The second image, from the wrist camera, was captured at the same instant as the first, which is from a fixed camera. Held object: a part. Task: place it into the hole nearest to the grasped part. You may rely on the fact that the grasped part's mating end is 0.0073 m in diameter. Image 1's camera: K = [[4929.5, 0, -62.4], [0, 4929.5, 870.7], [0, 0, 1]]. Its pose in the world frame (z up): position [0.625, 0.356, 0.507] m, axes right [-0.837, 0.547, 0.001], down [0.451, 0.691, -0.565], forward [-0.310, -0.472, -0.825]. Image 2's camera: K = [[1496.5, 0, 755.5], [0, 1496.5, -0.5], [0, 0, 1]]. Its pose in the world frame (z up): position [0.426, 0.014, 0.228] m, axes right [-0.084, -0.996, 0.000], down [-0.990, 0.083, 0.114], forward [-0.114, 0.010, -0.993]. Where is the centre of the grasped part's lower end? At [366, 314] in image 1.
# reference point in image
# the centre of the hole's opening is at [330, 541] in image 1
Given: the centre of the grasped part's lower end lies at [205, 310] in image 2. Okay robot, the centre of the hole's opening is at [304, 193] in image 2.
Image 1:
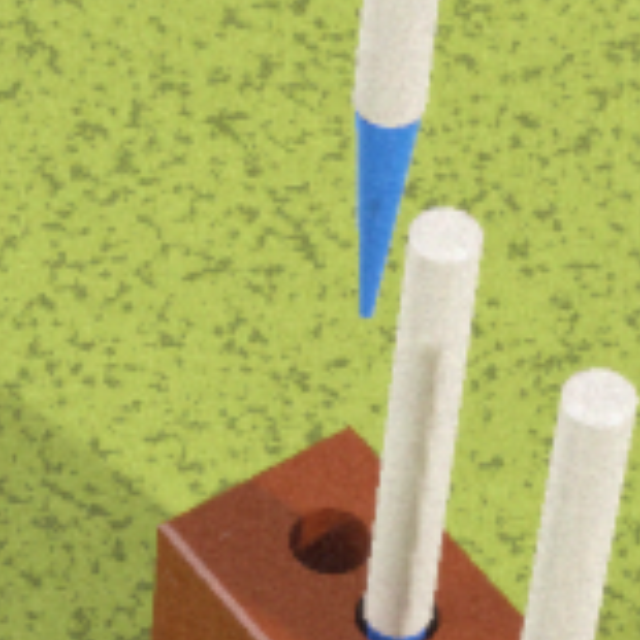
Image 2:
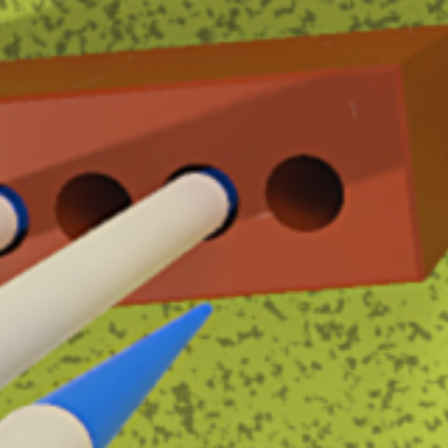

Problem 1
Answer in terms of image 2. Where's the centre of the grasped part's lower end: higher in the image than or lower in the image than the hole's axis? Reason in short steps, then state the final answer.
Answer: Leading end at [205, 310], hole at [304, 193]
Gap along the axis ≈ 38.7 mm
Pushed straight in, it lands at [316, 213]
Its miss has a component of 19.4 px down in the image
Scale that way ≈ 7.66 px/mm
Offset = 19.4 / 7.66 = 2.5 mm
Answer: Lower

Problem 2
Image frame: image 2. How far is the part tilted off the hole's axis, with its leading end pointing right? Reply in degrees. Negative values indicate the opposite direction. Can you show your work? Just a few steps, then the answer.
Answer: Leading end at [205, 310]
30 mm back along its center line: [71, 426]
If it were straight, that would be at [71, 426]
The difference has a component of 0.0 px right
At about 12.16 px/mm, that's 0.0 / 12.16 = 0.0 mm
Its rear end leans asin(0.0 / 30) = 0° that way
Answer: 0

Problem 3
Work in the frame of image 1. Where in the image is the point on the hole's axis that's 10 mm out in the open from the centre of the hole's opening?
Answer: [336, 488]

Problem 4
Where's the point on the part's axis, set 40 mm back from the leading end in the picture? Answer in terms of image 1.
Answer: [393, 68]

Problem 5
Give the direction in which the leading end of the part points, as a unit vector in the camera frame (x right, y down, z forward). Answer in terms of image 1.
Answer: [0.00, 0.56, 0.83]

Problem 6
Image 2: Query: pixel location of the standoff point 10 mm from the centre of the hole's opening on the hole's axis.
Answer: [280, 213]

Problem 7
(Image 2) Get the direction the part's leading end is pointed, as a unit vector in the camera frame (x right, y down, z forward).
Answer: [0.00, -0.11, 0.99]

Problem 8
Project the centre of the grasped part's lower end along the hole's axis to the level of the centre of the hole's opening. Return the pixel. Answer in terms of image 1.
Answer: [343, 525]

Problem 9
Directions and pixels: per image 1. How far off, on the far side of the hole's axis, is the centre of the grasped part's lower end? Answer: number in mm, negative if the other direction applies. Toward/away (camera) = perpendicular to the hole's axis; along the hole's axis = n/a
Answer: 2.6
